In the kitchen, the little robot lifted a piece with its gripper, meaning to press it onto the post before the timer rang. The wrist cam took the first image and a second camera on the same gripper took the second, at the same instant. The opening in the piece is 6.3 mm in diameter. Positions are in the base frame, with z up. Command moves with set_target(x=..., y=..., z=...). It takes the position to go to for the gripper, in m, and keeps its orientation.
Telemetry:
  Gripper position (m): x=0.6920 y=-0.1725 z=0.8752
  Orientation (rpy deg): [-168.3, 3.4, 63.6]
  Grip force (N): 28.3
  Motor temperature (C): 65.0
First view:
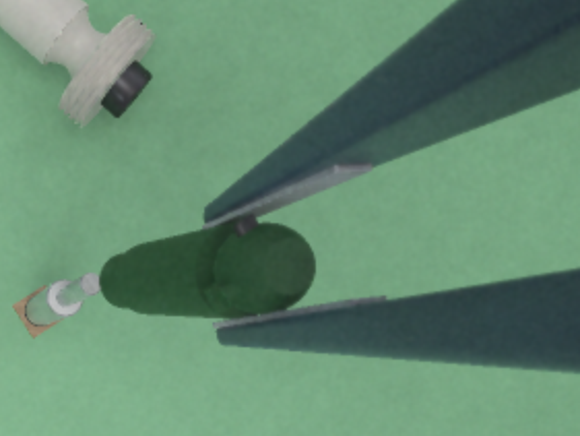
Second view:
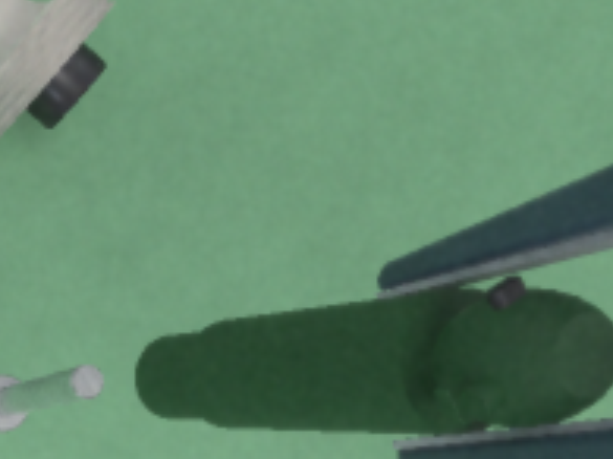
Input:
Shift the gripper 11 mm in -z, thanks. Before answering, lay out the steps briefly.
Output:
Now at x=0.6920 y=-0.1725 z=0.8752
Move by x=0.0000 y=0.0000 z=-0.0110
x: 0.6920 + 0.0000 = 0.6920
y: -0.1725 + 0.0000 = -0.1725
z: 0.8752 - 0.0110 = 0.8642
Answer: set_target(x=0.6920, y=-0.1725, z=0.8642)
